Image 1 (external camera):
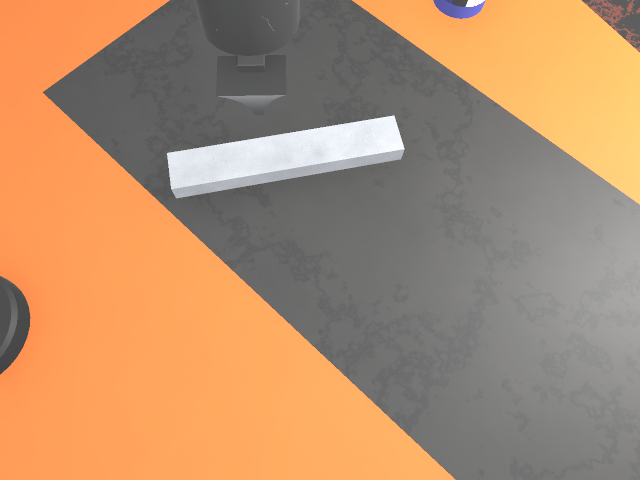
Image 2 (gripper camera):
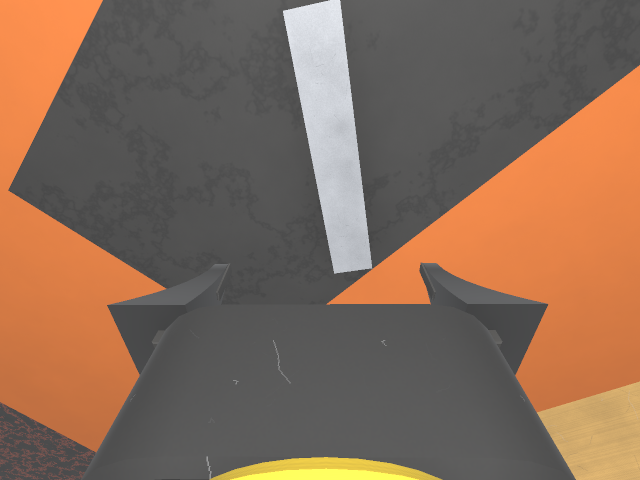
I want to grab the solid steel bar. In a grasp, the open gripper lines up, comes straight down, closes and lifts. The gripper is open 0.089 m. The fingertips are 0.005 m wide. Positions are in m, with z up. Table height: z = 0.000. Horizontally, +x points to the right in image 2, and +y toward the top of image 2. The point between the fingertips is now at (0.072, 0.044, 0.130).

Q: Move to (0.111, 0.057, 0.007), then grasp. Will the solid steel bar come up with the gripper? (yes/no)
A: no

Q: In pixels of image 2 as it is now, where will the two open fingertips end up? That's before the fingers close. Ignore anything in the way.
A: (317, 162) and (431, 161)

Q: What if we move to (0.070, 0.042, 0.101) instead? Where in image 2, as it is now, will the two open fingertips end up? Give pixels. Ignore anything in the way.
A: (240, 239) and (401, 238)

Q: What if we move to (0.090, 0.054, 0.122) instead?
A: (269, 241) and (456, 240)
